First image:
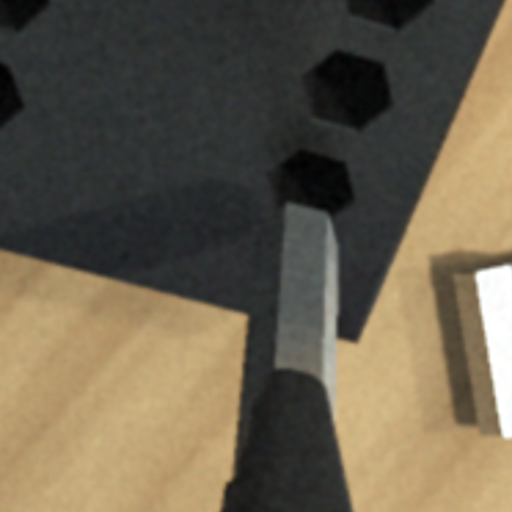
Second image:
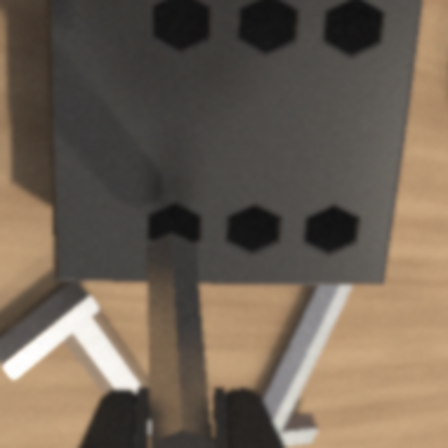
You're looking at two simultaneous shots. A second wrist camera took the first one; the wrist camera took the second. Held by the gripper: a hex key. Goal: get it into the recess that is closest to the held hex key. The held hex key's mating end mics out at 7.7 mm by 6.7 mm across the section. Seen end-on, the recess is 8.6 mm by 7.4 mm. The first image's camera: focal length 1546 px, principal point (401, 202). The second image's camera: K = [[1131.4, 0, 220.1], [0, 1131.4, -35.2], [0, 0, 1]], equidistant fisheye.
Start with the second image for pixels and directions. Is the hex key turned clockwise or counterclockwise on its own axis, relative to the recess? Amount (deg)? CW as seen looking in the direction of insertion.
2° counterclockwise
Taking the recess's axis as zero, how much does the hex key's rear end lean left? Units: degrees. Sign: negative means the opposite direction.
-2
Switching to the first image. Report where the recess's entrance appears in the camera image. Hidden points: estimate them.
(309, 188)
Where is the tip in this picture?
(297, 234)
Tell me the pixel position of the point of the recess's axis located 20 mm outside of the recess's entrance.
(301, 320)
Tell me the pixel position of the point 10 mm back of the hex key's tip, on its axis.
(293, 299)
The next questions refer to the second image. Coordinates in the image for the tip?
(171, 254)
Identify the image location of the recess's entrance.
(174, 228)
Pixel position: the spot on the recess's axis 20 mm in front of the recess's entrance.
(174, 318)
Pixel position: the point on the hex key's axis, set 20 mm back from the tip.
(176, 350)
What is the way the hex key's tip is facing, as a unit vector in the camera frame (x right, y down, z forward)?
[-0.07, -0.37, 0.93]
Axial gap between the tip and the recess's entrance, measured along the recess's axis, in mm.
7.3 mm
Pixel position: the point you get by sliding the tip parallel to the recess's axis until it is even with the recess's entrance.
(171, 223)
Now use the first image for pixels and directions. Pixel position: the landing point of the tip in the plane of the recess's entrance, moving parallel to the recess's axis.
(300, 189)
